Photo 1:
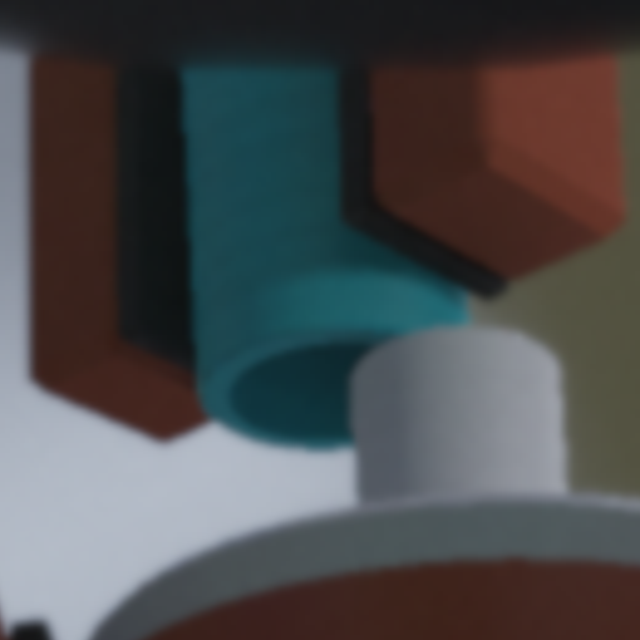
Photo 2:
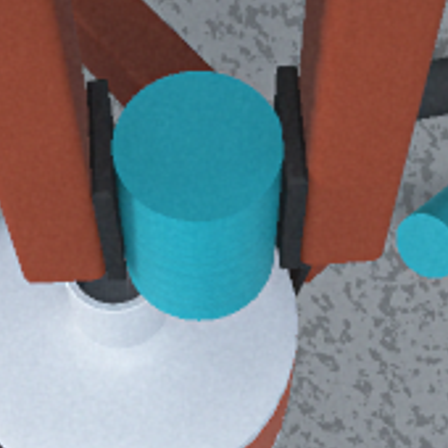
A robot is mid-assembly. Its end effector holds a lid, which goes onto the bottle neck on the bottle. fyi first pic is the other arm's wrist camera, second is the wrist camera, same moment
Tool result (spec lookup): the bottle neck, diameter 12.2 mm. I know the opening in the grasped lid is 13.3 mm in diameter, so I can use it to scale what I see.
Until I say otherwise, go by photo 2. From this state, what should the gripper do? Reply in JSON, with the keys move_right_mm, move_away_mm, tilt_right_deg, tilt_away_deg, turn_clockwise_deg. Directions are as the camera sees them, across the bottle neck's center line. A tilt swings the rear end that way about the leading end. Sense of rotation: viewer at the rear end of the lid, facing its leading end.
{"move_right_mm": -9.9, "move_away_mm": 0.8, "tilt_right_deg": 0, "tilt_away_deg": -2, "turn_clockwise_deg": 0}
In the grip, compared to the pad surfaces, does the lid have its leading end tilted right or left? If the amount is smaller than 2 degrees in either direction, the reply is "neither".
neither
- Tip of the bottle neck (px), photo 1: (454, 375)
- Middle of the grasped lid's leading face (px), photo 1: (336, 393)
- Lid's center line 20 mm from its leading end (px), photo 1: (318, 101)
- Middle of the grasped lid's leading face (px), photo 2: (199, 253)
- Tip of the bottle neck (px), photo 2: (114, 264)
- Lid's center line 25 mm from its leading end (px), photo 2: (197, 145)
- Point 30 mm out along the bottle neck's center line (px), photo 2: (95, 143)
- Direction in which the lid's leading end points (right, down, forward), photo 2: [0.05, 0.39, 0.92]
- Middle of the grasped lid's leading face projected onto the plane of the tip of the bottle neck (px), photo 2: (200, 263)
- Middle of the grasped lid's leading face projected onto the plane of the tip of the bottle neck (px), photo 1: (337, 435)
